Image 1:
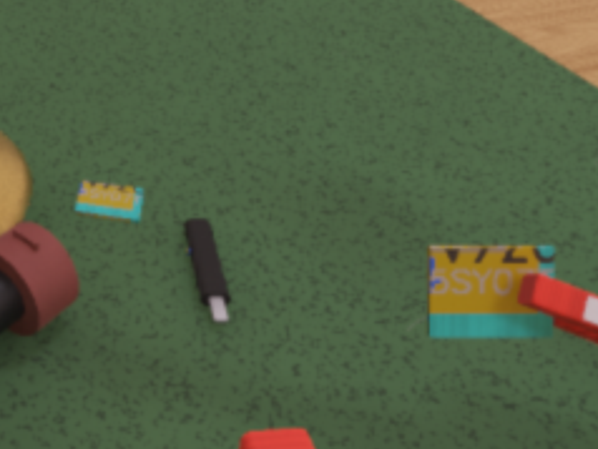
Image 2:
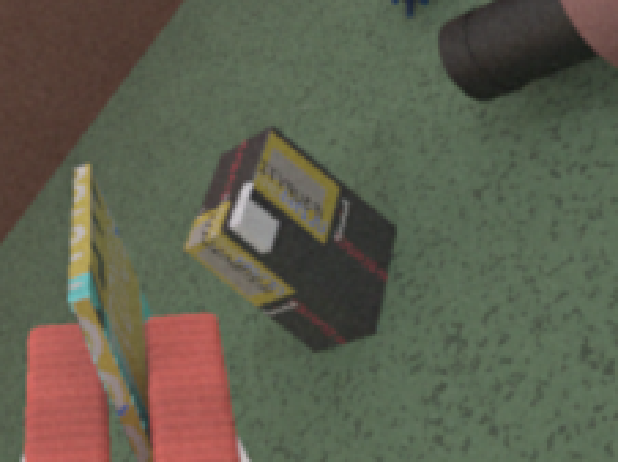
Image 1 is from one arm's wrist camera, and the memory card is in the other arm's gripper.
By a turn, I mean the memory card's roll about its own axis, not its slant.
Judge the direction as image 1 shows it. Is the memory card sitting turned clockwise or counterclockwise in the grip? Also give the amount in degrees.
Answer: clockwise, 17.9°
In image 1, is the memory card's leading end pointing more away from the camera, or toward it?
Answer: toward
